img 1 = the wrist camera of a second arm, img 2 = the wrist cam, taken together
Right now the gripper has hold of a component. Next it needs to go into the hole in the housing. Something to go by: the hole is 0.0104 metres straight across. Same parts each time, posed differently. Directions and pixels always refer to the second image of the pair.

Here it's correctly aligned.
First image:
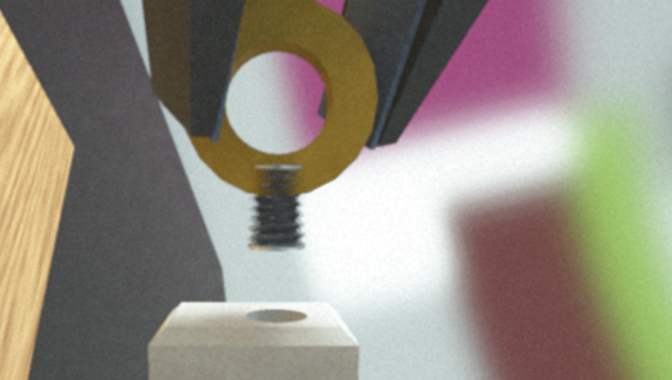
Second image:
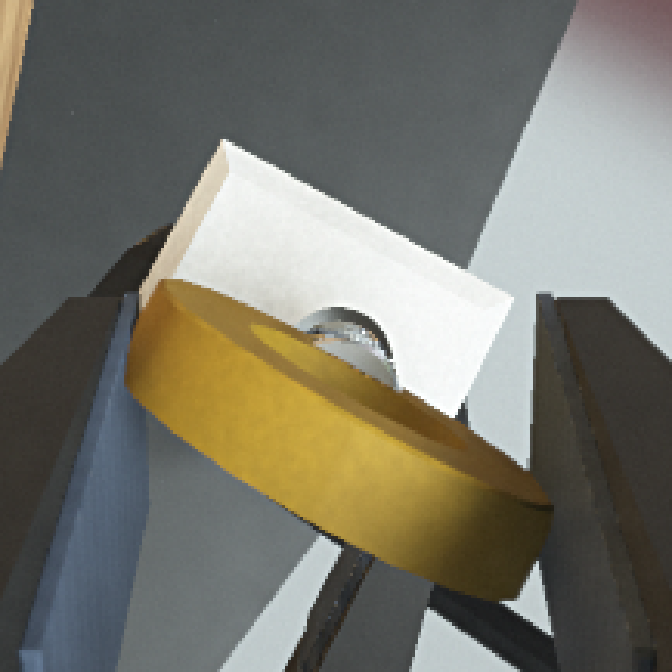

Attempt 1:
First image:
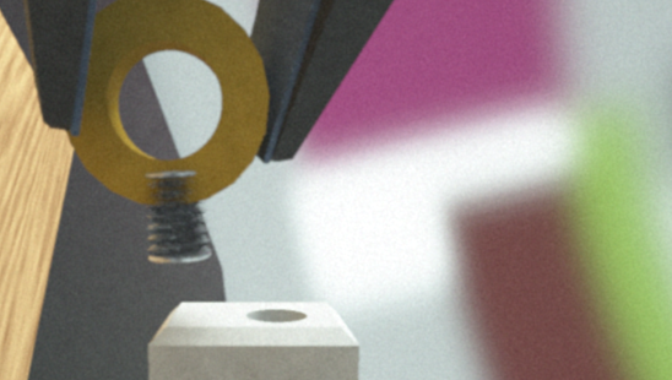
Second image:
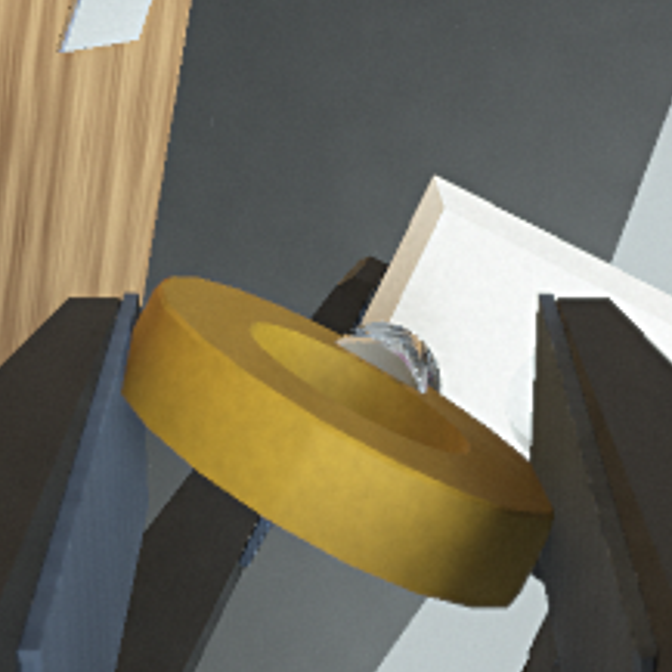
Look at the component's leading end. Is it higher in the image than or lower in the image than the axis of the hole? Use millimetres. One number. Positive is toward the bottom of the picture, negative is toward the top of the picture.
-3.2
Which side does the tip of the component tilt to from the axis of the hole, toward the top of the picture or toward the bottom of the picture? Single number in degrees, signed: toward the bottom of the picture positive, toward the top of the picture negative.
0
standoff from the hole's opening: 10.1 mm

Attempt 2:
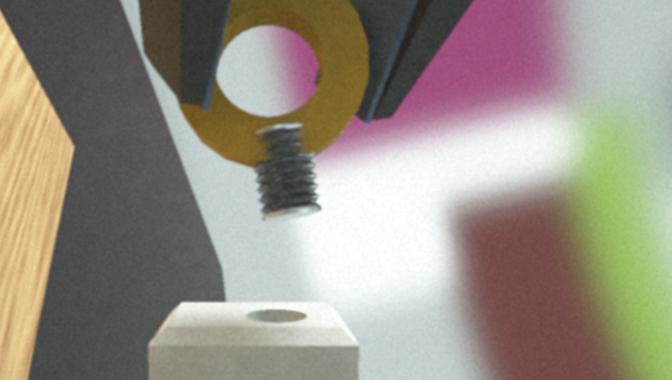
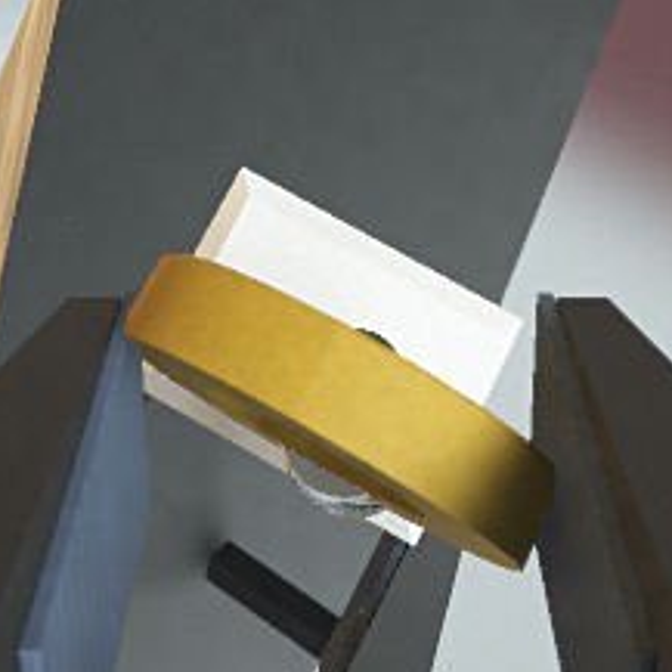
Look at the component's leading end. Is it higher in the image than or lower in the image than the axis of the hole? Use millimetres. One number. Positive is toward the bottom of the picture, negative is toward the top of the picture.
4.6
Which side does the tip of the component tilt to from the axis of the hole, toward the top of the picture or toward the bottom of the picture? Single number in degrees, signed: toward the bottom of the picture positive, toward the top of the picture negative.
12
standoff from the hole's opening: 16.6 mm

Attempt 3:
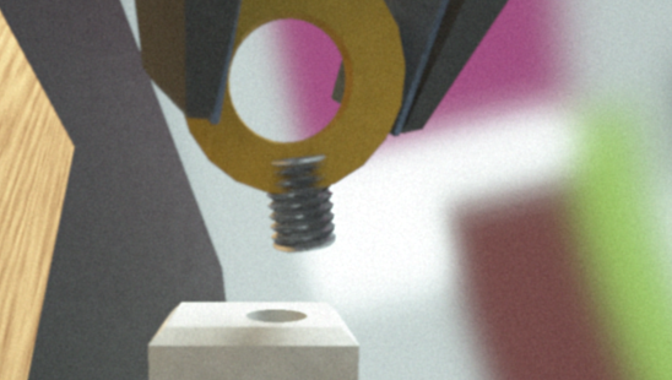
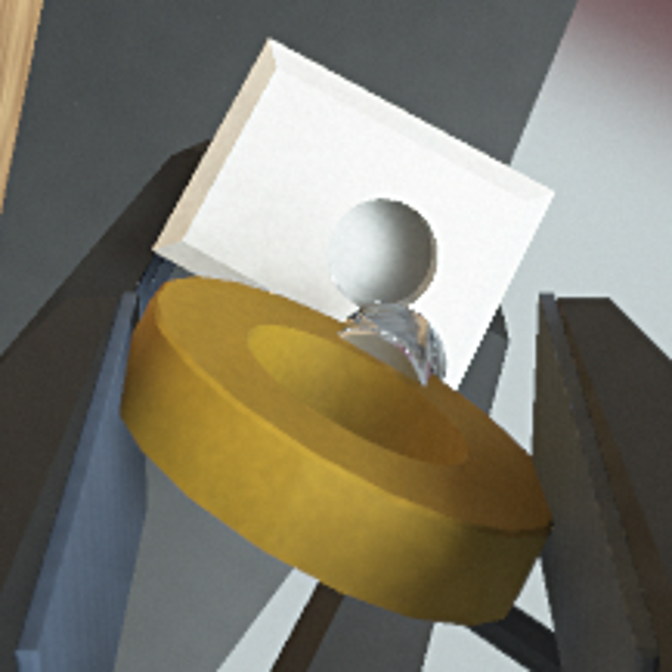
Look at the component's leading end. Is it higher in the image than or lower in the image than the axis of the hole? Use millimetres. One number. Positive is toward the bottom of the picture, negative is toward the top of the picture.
8.1
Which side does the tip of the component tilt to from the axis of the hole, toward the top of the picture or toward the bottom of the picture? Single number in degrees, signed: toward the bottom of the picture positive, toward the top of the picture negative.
-5
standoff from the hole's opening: 12.5 mm

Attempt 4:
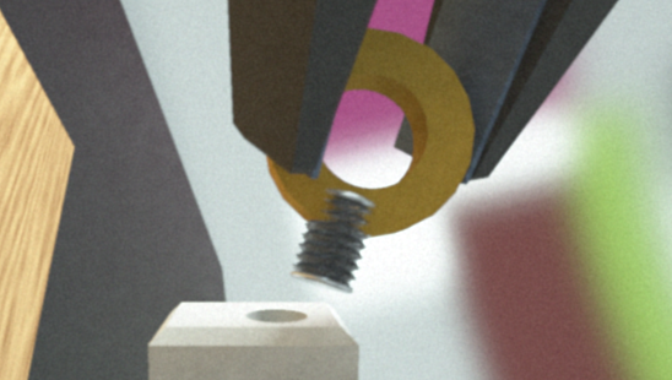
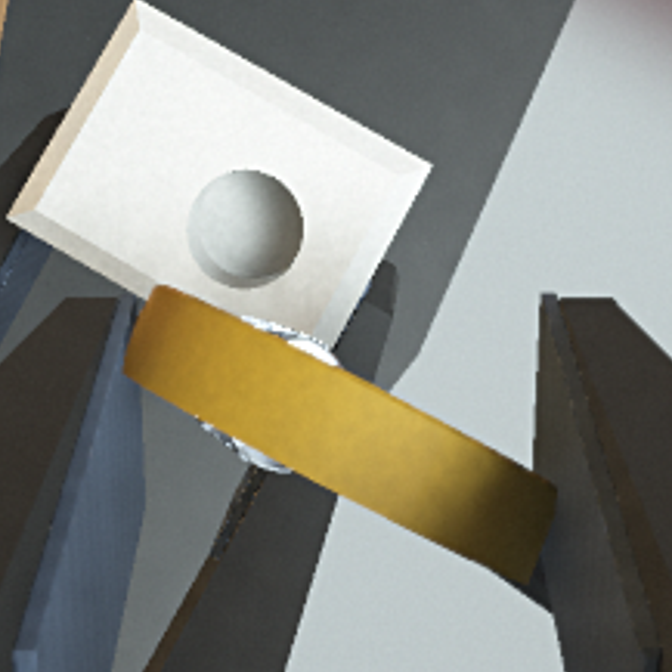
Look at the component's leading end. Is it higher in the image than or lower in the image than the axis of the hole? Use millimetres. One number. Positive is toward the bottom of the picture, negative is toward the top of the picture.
11.6
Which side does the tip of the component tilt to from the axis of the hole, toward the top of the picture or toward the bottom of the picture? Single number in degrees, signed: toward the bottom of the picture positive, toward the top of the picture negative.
1
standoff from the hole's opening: 6.8 mm
